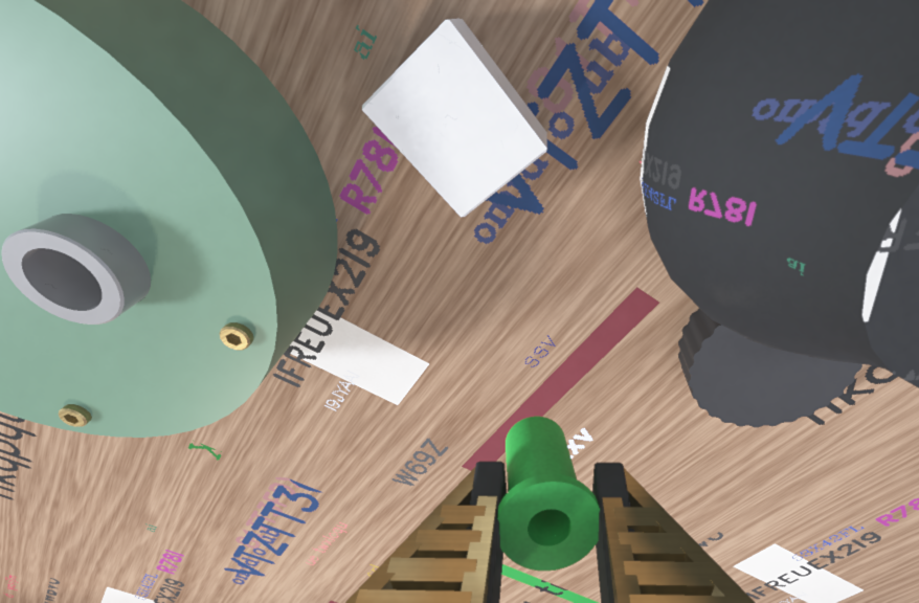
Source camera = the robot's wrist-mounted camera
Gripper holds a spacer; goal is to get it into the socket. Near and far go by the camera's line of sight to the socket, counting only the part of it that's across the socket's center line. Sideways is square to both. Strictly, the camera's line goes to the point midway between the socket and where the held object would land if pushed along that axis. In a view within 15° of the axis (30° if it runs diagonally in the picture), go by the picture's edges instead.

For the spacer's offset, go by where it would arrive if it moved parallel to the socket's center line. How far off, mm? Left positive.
-92.2 mm
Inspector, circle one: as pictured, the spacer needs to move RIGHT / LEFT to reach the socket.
Left
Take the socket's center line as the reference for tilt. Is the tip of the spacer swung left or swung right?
It's swung right.
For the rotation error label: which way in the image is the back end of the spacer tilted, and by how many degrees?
Left, 5°
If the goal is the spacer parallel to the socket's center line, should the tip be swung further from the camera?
no
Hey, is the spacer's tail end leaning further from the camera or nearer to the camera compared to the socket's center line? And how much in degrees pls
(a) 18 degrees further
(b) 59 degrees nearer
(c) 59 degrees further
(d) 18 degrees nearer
d
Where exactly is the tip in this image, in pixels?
(535,443)
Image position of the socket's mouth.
(62,280)
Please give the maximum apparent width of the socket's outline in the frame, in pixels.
89 px
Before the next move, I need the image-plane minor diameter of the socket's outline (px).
48 px
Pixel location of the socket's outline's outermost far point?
(57,304)
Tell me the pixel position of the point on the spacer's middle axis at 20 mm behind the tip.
(546,508)
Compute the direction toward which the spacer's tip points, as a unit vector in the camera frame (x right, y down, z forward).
[-0.08, -0.26, 0.96]
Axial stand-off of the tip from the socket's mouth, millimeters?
4.3 mm
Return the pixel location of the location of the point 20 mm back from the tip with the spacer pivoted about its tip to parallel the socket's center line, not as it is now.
(533,532)
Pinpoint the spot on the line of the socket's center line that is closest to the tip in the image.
(41,292)
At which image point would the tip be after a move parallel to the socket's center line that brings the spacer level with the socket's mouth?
(535,428)
